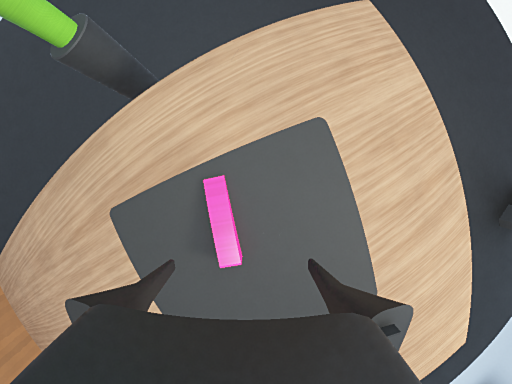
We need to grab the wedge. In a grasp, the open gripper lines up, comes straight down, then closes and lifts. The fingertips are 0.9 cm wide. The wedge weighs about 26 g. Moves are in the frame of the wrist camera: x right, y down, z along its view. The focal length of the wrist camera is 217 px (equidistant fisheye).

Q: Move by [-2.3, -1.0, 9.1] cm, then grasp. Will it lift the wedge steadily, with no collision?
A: Yes.
